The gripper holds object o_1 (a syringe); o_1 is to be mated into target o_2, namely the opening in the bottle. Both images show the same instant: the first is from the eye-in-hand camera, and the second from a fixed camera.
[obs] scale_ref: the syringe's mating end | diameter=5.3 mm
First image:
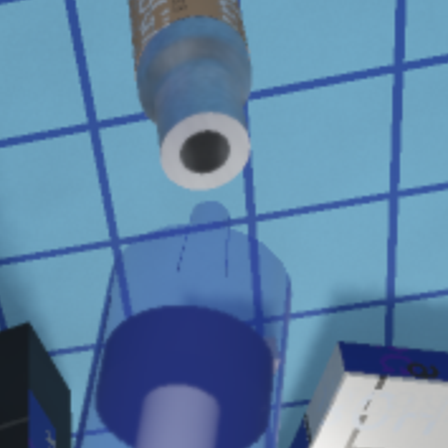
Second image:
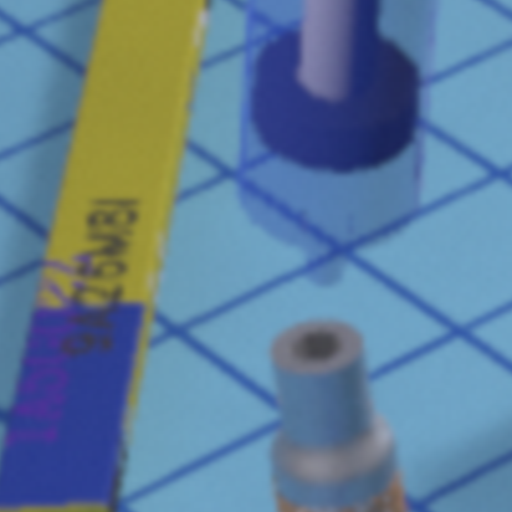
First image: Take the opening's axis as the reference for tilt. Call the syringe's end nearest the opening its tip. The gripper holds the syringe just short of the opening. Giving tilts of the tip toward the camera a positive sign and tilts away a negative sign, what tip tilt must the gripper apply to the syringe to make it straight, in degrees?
-4°
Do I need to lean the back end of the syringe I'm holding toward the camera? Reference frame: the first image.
Yes.
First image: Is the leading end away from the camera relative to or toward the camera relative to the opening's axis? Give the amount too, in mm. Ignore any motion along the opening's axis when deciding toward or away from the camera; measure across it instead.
2.0 mm away
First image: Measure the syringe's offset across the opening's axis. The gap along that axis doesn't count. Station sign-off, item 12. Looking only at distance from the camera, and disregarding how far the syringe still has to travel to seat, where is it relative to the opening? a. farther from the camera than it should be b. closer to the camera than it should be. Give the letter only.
a
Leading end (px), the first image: (210, 215)
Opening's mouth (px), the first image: (204, 152)
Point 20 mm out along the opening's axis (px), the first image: (221, 264)
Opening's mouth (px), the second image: (316, 346)
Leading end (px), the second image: (323, 273)
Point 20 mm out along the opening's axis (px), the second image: (293, 196)
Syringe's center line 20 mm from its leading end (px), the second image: (333, 133)
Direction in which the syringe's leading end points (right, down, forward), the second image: [-0.18, 0.73, 0.65]
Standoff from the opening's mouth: 9.0 mm
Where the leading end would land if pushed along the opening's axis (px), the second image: (333, 340)
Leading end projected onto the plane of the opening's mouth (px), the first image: (203, 167)
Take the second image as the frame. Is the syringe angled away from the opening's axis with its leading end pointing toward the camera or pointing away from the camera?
Away
